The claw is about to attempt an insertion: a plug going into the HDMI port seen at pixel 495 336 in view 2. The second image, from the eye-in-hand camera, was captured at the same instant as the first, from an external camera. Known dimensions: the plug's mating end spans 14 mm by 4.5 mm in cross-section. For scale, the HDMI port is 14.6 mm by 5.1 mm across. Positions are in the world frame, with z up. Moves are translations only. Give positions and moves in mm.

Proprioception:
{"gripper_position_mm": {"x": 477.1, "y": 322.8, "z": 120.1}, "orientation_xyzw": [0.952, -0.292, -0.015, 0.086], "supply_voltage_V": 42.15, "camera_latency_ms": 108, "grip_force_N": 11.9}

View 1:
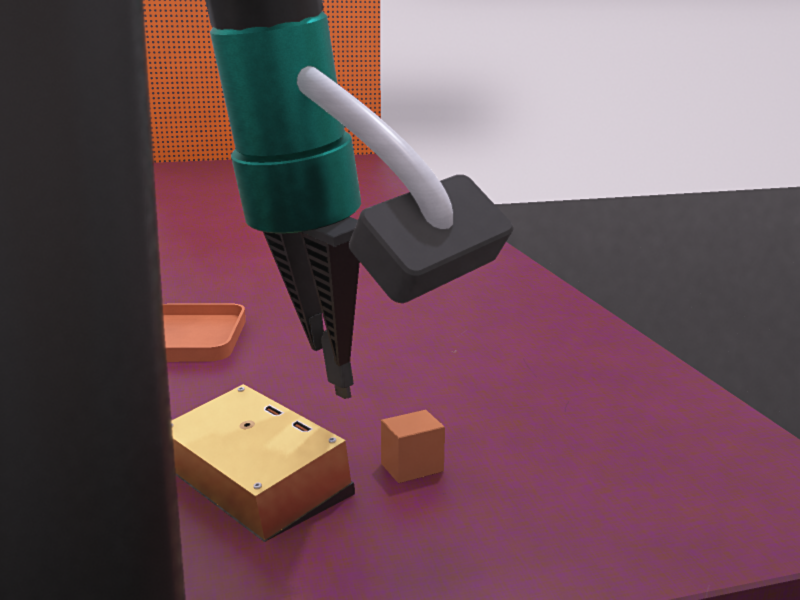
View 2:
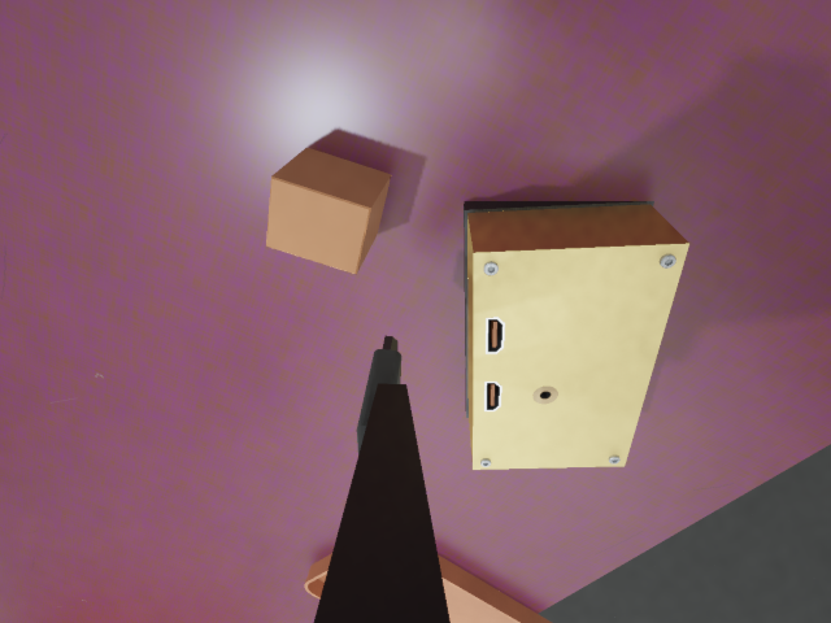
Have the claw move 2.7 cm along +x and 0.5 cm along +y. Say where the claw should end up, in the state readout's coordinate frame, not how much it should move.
{"x": 504.1, "y": 327.8, "z": 120.1}
